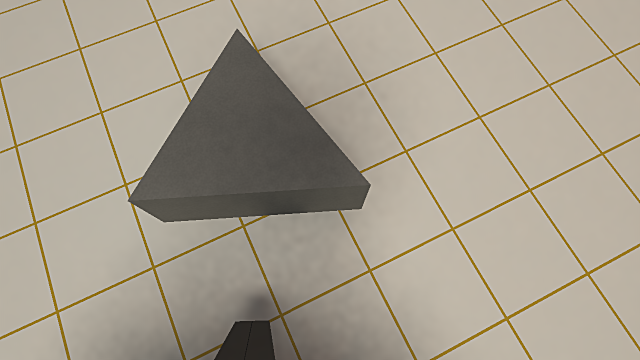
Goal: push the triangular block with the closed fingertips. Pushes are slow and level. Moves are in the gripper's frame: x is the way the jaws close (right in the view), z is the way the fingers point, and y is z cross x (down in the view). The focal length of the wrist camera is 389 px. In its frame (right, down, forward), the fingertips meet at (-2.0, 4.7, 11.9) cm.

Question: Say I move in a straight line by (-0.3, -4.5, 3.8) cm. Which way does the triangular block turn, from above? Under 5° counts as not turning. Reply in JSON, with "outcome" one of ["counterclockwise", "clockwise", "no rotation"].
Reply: {"outcome": "no rotation"}

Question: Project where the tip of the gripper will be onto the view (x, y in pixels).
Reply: (251, 155)

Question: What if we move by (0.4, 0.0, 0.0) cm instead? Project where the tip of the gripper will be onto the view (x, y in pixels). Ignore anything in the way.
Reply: (267, 333)

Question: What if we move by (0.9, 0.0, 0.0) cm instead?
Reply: (283, 333)
